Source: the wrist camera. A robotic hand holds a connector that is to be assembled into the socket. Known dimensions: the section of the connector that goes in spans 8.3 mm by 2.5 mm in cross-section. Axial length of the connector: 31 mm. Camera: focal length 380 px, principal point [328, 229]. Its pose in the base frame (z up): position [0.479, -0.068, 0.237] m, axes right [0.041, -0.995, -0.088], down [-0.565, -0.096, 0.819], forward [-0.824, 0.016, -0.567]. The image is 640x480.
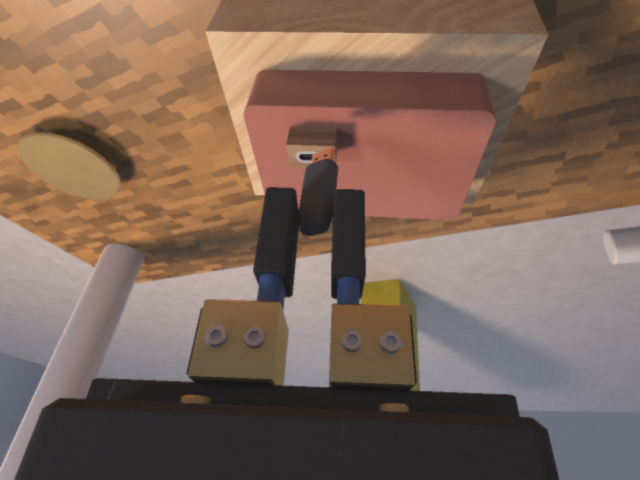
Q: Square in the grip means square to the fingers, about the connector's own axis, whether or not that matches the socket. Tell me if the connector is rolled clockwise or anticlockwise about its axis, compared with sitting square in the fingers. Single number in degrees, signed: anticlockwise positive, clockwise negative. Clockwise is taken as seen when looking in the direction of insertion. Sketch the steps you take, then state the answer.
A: Across its leading end, its midline runs from [313, 156] to [334, 148]
Square in the fingers, that would run from [311, 152] to [336, 153]
So it's rolled about 30° anticlockwise
=> 30
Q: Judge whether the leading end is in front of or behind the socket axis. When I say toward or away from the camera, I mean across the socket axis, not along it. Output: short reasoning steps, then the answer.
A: Leading end at [323, 152], socket at [311, 157]
Gap along the axis ≈ 6.1 mm
Pushed straight in, it lands at [325, 140]
Its miss has a component of 19.1 px toward the viewer
Scale that way ≈ 2.1 px/mm
Offset = 19.1 / 2.1 = 9.1 mm
=> In front
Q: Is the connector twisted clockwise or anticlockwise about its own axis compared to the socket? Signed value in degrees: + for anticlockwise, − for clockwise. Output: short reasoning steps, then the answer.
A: Across its leading end, its midline runs from [313, 156] to [334, 148]
Matched to the socket, that would run from [311, 152] to [336, 153]
So it's rolled about 28° anticlockwise
=> 28
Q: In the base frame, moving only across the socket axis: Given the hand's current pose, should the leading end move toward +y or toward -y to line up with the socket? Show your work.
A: Move to the right ≈ -4.0 mm, along [-0.09, -1.00, 0.00]
Move away from the viewer ≈ 9.1 mm, along [-1.00, 0.09, 0.00]
y: -4.0 × -1.0 + 9.1 × 0.09 = 4.8 mm
=> +y
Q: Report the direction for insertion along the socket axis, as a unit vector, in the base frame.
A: [0.00, 0.00, -1.00]
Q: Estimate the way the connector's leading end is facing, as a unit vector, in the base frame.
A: [-0.01, 0.01, -1.00]
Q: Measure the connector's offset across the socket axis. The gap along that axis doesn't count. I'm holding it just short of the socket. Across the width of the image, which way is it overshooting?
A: To the right.
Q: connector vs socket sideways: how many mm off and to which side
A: 4.0 mm, right
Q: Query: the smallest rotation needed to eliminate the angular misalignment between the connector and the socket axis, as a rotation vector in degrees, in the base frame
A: [0, 0, 0]
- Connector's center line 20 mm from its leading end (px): [317, 199]
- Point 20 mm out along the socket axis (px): [304, 200]
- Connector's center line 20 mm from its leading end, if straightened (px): [317, 199]
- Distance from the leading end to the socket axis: 9.9 mm
